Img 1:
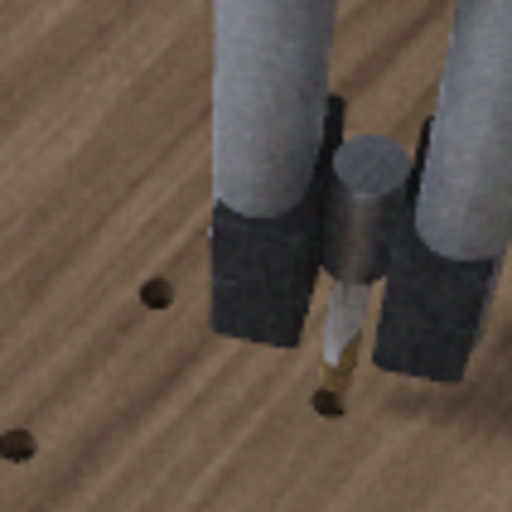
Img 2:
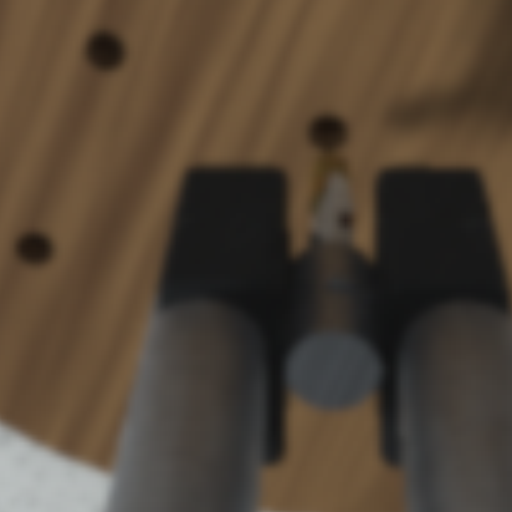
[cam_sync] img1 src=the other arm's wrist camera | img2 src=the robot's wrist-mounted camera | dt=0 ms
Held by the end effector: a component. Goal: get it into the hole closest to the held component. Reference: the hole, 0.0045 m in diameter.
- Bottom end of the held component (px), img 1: [336, 378]
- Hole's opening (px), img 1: [331, 401]
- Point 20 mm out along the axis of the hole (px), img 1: [346, 299]
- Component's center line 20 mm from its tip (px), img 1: [354, 266]
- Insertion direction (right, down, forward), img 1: [-0.01, 0.43, 0.90]
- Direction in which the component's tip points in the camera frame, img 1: [-0.03, 0.45, 0.89]
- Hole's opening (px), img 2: [328, 132]
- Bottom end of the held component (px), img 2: [330, 169]
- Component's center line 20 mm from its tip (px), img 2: [331, 268]
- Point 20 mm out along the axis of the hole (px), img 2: [327, 225]
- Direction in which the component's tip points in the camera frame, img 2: [0.04, -0.38, 0.92]
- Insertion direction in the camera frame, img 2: [0.04, -0.40, 0.92]
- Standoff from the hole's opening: 0.0066 m
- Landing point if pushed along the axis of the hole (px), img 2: [330, 141]
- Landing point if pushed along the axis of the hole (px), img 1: [331, 409]
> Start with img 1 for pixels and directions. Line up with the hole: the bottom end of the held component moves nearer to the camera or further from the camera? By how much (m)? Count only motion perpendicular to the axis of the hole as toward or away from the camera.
0.0011 m further
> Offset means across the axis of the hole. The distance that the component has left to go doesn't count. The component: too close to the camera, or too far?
Too close
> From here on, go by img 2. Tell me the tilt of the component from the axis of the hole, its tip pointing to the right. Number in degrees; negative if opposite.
-0.4
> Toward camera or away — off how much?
1.1 mm away from the camera.
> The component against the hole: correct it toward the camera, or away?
toward the camera
